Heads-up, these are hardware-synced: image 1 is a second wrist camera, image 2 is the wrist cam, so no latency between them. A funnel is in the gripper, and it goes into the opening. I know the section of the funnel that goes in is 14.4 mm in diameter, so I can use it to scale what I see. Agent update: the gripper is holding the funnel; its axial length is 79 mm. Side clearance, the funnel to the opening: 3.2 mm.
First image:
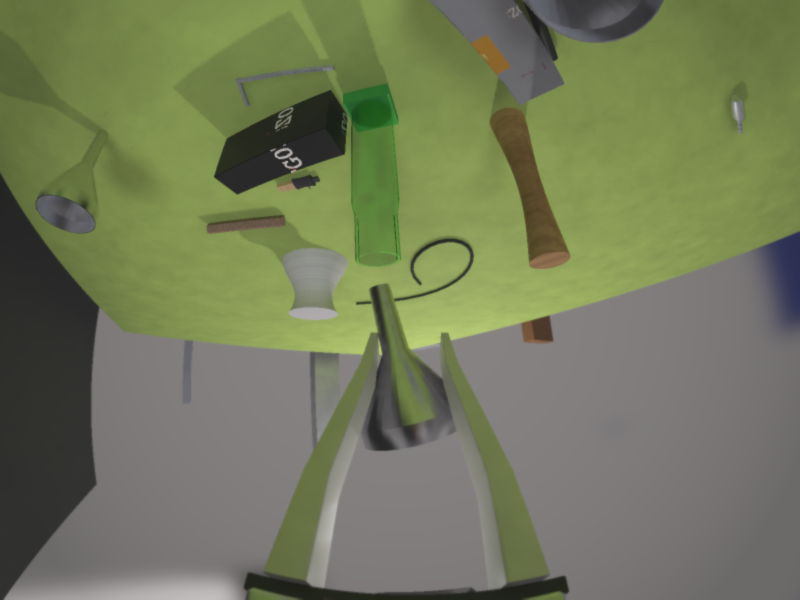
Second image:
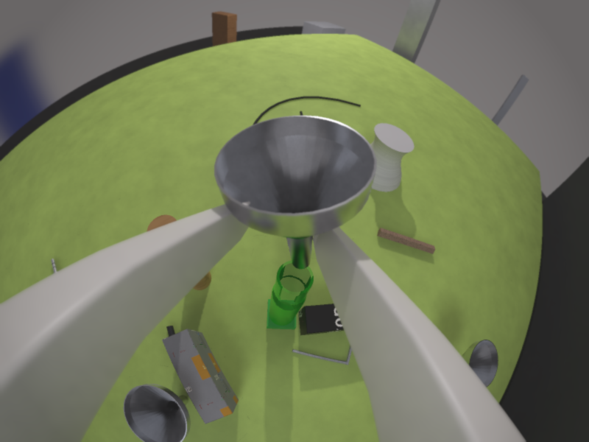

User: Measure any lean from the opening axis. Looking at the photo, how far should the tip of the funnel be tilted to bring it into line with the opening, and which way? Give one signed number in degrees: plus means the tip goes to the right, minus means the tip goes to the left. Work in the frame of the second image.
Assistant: -11°
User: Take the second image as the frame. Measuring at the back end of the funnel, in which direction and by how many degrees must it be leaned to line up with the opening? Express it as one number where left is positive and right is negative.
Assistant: -11°
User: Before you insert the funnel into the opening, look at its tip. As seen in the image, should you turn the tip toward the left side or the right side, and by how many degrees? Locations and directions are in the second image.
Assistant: The left side, 11 degrees
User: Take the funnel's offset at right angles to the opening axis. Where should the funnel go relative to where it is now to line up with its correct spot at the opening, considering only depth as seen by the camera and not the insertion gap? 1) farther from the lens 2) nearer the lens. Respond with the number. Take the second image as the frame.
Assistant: 2
